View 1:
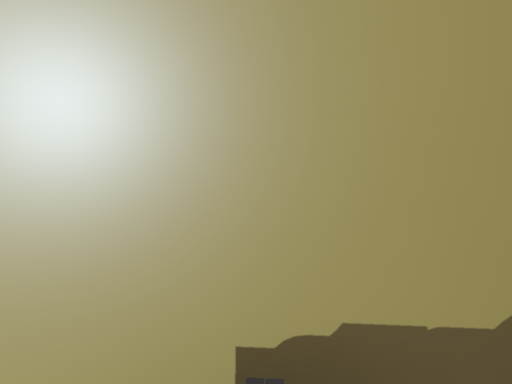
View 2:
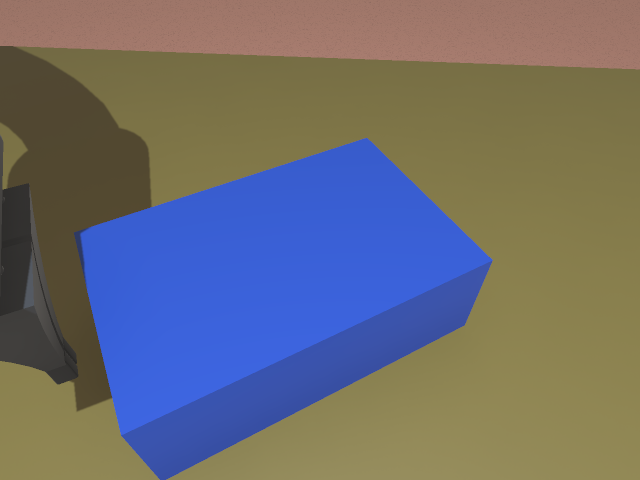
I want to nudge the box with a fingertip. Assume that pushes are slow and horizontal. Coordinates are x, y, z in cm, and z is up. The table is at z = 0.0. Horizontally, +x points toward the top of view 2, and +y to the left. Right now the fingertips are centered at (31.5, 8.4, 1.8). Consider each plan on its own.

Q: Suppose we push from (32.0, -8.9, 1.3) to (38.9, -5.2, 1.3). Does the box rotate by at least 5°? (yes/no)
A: yes

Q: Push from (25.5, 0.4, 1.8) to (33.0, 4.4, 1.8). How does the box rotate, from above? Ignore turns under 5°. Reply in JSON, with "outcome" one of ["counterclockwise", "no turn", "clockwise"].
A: {"outcome": "clockwise"}

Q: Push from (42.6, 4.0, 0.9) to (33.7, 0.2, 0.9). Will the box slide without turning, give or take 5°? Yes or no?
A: No

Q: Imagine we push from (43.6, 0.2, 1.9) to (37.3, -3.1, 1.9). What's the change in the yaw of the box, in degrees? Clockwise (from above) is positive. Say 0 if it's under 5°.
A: 23

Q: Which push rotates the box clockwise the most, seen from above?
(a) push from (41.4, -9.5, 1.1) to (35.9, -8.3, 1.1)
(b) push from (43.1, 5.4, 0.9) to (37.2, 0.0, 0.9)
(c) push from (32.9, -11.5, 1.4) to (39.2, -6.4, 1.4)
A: (a)

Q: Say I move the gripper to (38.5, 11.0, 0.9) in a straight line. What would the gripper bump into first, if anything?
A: Nothing

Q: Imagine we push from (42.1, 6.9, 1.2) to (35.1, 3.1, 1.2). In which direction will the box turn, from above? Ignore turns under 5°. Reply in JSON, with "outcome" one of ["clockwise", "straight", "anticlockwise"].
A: {"outcome": "anticlockwise"}

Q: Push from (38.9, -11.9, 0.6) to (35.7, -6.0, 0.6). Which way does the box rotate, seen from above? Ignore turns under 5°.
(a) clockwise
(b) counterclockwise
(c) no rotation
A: a
